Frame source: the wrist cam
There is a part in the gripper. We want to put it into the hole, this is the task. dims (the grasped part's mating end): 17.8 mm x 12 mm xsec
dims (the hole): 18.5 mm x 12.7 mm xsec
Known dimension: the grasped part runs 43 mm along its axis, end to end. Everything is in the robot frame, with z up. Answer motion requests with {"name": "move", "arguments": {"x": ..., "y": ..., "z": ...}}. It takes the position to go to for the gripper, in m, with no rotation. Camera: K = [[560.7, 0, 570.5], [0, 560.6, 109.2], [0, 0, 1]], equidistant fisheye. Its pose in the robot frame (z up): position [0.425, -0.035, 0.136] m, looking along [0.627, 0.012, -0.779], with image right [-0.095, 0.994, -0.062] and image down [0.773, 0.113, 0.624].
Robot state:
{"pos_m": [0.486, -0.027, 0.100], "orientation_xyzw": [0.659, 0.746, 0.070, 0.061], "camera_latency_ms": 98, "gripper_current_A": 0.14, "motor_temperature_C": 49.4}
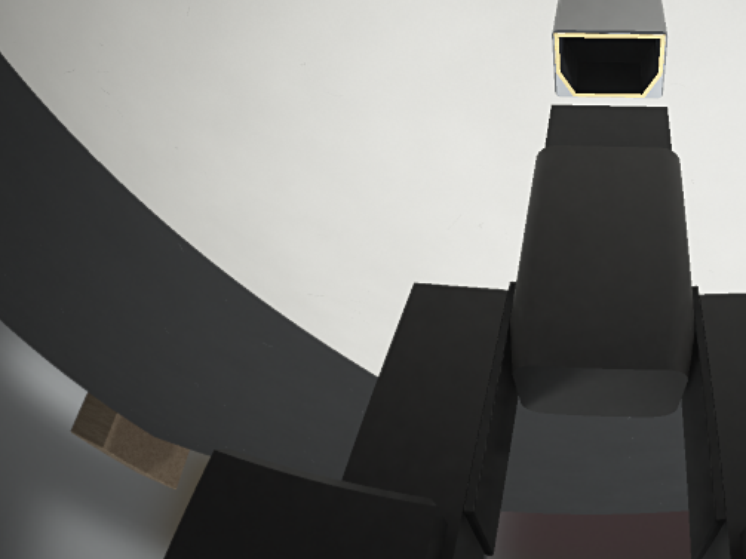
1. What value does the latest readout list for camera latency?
98 ms
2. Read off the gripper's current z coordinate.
0.100
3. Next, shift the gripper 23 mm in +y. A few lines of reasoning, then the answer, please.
Now at [0.486, -0.027, 0.100]
Move by [0.000, 0.023, 0.000]
x: 0.486 + 0.000 = 0.486
y: -0.027 + 0.023 = -0.004
z: 0.100 + 0.000 = 0.100
Answer: {"name": "move", "arguments": {"x": 0.486, "y": -0.004, "z": 0.100}}
